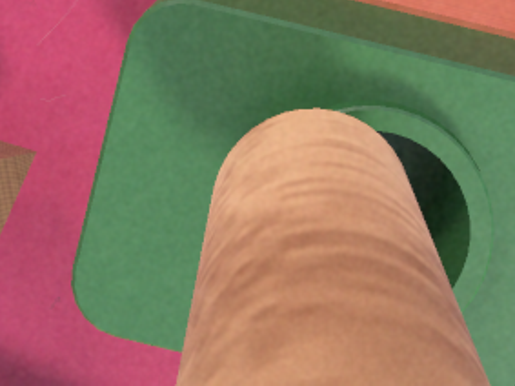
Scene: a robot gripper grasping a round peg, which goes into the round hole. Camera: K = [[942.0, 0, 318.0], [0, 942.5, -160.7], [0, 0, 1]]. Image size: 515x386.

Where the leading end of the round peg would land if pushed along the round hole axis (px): (312, 187)
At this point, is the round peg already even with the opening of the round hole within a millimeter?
No
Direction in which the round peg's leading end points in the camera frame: [-0.04, 0.01, 1.00]
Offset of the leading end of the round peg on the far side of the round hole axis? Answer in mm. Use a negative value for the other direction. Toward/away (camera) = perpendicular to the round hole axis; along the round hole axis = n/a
-6.1
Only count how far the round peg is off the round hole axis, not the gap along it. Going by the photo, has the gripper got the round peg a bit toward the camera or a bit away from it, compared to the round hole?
A bit toward the camera, 6.1 mm.
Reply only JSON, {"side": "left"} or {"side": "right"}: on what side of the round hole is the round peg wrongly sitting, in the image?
{"side": "left"}
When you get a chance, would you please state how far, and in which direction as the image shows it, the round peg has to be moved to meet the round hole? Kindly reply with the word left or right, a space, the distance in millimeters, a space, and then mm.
right 7.1 mm
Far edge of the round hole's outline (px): (376, 331)
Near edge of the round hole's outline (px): (363, 130)
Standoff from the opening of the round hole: 7.1 mm
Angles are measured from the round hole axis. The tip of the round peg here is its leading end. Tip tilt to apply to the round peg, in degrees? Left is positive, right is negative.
-3°
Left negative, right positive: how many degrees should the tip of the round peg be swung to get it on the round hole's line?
3°
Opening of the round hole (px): (369, 231)
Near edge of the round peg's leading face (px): (305, 108)
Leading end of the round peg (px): (311, 209)
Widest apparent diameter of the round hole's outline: 201 px
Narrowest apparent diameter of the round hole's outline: 199 px
